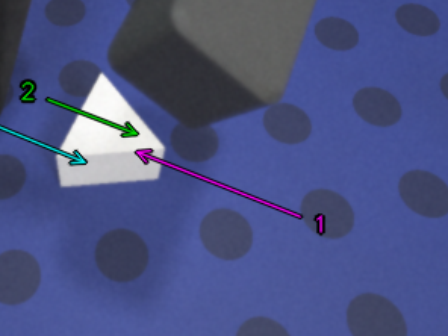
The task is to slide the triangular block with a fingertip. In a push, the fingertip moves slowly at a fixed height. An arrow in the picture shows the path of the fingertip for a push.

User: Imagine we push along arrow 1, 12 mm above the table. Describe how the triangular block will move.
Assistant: It slides along with almost no turn.
